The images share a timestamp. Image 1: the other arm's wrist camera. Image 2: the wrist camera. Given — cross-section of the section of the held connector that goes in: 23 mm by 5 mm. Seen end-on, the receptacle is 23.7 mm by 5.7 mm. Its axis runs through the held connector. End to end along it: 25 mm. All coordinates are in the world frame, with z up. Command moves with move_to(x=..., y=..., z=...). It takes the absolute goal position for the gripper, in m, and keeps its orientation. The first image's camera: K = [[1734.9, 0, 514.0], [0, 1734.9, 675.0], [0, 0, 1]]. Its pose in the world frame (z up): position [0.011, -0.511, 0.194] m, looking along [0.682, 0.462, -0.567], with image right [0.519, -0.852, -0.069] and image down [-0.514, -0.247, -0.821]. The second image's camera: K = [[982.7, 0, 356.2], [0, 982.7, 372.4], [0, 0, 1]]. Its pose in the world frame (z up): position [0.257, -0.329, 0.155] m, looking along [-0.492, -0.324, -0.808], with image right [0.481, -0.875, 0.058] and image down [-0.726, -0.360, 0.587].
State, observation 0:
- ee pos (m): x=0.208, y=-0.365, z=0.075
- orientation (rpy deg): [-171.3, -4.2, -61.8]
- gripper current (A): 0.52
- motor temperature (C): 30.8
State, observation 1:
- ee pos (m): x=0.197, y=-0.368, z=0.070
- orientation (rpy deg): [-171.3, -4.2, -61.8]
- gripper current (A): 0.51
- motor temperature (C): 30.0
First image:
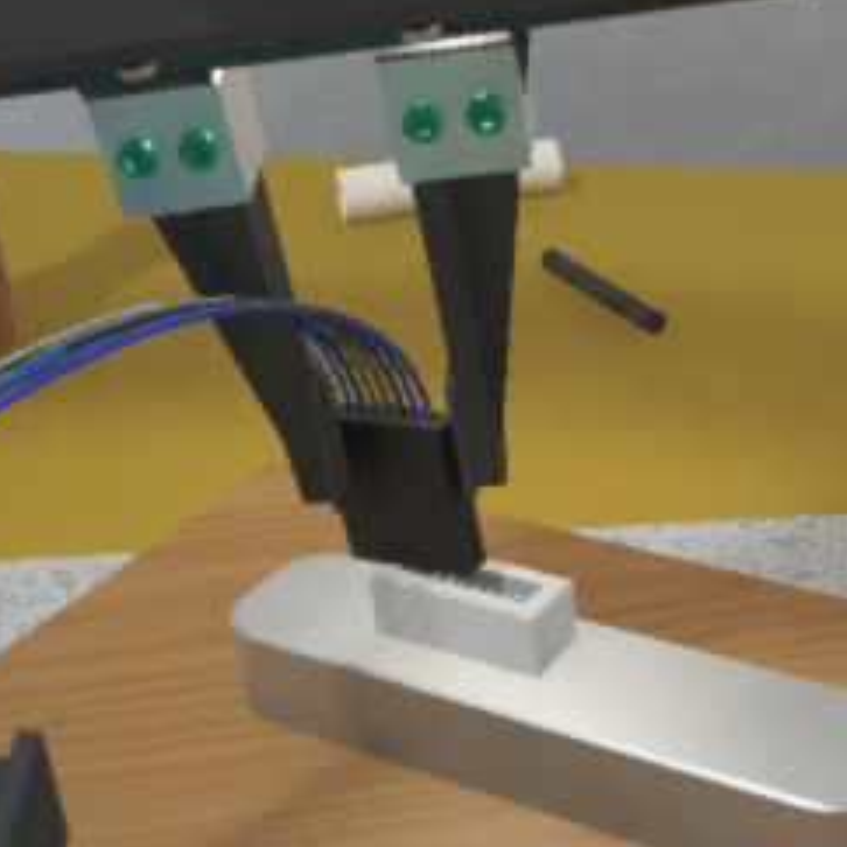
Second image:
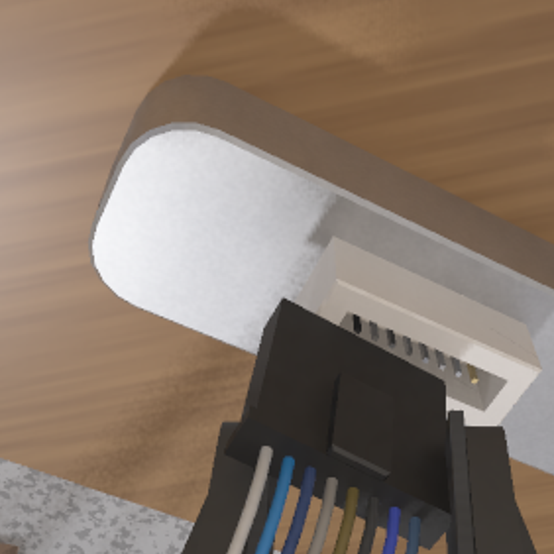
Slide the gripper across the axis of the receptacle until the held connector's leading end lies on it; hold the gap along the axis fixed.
move_to(x=0.198, y=-0.377, z=0.070)
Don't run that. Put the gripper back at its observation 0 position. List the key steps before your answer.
Now at x=0.197, y=-0.368, z=0.070
Move by x=0.011, y=0.003, z=0.005
x: 0.197 + 0.011 = 0.208
y: -0.368 + 0.003 = -0.365
z: 0.070 + 0.005 = 0.075
Final answer: move_to(x=0.208, y=-0.365, z=0.075)
